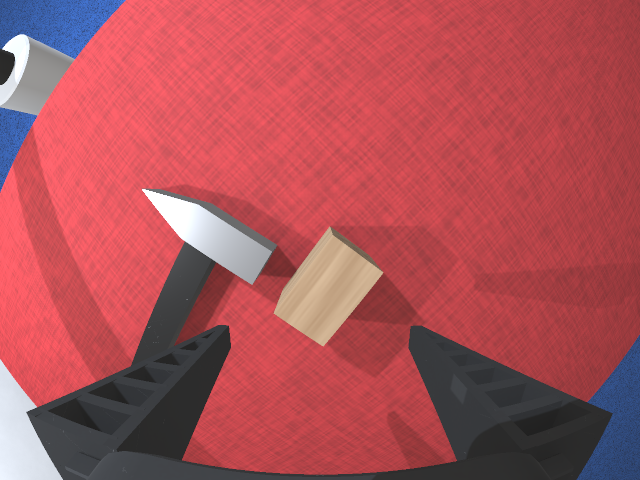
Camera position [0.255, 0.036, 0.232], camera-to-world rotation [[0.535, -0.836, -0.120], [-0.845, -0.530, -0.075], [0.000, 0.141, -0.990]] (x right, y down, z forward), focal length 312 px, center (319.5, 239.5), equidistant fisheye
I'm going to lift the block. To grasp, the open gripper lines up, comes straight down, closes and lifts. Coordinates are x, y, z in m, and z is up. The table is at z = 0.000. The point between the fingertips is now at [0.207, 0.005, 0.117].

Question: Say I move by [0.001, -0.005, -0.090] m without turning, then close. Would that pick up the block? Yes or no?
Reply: Yes

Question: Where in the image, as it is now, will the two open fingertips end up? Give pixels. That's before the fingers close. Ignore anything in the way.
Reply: [272, 281] and [380, 281]

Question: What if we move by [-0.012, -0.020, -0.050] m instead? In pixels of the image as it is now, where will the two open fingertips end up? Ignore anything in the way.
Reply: [273, 331] and [400, 330]

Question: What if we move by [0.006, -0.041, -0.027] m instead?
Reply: [320, 345] and [459, 338]

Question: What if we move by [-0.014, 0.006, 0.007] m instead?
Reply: [199, 359] and [381, 364]

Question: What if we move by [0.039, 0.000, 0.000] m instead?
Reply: [276, 259] and [463, 258]

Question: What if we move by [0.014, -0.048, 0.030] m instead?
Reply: [353, 412] and [534, 386]

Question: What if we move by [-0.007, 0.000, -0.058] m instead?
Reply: [250, 303] and [376, 304]

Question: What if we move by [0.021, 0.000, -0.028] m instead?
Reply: [265, 278] and [418, 278]
